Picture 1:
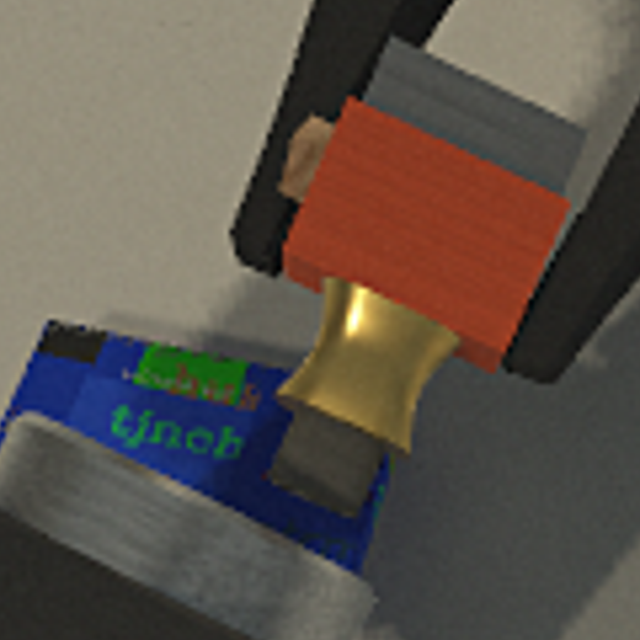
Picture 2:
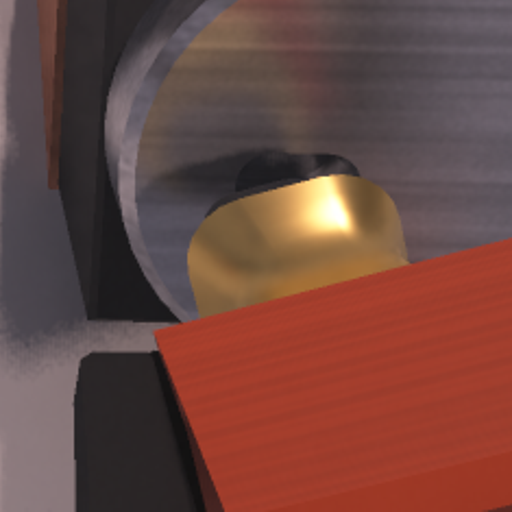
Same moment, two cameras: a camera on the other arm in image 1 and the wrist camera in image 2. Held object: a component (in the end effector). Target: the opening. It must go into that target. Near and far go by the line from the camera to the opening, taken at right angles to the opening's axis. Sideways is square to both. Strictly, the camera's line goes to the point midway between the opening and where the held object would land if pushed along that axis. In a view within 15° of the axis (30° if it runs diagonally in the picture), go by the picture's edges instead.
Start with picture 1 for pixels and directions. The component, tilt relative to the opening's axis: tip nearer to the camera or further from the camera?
Nearer

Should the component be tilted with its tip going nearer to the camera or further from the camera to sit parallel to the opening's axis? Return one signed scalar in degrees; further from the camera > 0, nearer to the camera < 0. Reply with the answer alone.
2

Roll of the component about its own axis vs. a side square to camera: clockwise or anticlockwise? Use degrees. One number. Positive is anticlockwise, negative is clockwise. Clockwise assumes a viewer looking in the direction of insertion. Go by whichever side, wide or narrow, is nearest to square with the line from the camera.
-2

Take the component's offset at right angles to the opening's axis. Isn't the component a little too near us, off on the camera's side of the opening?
Yes

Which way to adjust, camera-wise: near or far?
Far.

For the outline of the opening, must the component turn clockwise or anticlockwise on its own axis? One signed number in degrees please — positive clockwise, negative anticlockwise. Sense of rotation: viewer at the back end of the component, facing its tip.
17

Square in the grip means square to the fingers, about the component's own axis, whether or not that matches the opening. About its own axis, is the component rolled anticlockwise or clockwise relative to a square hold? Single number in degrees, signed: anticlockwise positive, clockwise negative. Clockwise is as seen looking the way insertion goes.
17

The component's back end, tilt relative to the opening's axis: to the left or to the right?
Left

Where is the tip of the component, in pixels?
(311,499)

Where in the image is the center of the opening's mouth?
(255,526)

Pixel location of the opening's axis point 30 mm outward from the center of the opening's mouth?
(348,339)

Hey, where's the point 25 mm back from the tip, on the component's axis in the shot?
(380,340)

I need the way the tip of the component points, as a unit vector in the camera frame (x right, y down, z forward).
[-0.40, 0.91, 0.03]

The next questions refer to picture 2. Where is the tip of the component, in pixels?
(264,217)

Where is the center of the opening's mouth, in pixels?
(298,186)

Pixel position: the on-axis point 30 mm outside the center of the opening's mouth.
(390,333)

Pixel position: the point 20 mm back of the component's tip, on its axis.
(330,318)

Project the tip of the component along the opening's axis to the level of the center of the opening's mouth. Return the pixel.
(248,188)

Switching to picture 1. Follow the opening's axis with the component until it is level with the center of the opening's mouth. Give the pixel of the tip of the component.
(289,543)
